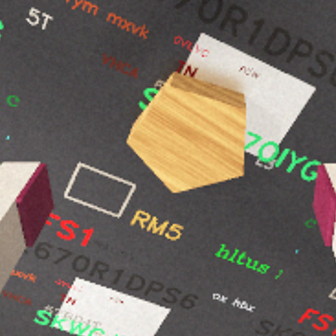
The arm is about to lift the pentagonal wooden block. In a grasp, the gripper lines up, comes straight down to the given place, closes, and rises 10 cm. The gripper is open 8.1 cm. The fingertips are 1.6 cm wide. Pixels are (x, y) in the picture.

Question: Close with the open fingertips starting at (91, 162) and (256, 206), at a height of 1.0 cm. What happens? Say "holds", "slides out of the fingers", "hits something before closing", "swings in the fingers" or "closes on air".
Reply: slides out of the fingers
